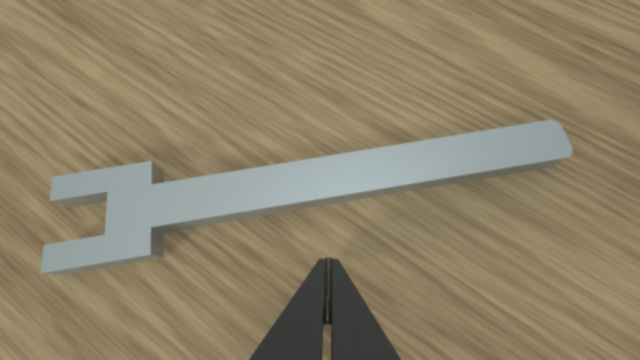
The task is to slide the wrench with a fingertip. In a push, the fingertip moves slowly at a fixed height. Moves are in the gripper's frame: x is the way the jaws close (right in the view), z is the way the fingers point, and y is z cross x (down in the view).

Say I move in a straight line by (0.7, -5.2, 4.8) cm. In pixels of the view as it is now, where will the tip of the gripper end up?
(347, 114)

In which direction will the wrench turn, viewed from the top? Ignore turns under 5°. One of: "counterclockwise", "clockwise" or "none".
counterclockwise
